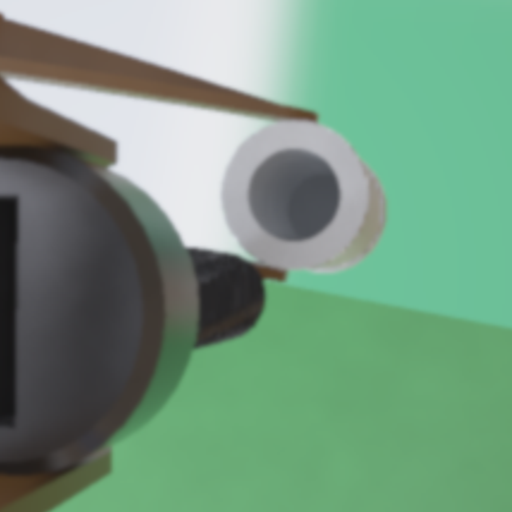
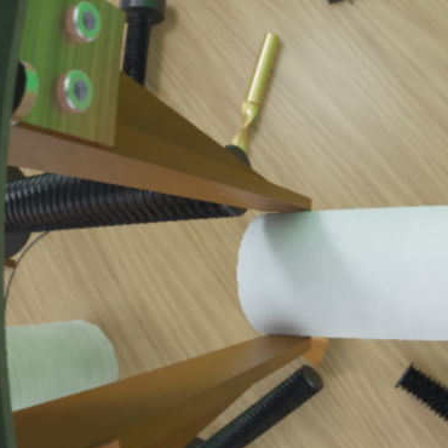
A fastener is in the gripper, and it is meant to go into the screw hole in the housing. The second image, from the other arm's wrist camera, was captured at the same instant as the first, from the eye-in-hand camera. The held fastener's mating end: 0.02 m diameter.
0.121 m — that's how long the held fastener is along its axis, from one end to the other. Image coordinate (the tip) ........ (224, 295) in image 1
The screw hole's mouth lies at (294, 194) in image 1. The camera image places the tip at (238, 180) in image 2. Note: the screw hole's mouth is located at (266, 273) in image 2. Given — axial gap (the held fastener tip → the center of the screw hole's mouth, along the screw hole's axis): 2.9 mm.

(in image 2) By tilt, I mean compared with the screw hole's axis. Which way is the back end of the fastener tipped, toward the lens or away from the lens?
Toward the lens

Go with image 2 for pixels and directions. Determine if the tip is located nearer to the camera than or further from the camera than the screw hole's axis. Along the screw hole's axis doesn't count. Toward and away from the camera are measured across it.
Nearer

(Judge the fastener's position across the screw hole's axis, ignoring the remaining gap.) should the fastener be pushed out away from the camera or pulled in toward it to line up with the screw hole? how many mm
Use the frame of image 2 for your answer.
pushed out away from the camera, 8.7 mm

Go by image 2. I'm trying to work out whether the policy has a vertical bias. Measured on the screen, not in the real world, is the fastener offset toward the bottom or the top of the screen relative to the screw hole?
Top

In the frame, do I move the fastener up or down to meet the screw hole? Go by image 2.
down

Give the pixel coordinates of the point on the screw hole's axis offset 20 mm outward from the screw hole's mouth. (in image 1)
(282, 188)

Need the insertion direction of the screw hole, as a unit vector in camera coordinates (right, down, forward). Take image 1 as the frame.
[0.25, -0.01, 0.97]

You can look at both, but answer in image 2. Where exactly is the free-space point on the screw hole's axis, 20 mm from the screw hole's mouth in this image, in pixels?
(206, 273)

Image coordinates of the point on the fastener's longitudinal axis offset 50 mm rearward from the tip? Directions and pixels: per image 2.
(99, 195)

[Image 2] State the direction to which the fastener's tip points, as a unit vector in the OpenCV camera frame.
[0.95, -0.03, -0.30]

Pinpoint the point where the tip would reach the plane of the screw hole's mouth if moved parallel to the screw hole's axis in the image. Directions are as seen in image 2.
(248, 179)

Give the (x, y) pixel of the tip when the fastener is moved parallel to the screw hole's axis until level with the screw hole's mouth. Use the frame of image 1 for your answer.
(226, 295)

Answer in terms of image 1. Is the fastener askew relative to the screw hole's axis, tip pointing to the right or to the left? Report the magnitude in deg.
Right, 1°

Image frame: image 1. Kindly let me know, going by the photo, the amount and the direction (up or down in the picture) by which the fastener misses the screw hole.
Down, 22.3 mm

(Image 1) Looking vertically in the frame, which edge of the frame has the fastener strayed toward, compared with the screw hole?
The bottom edge
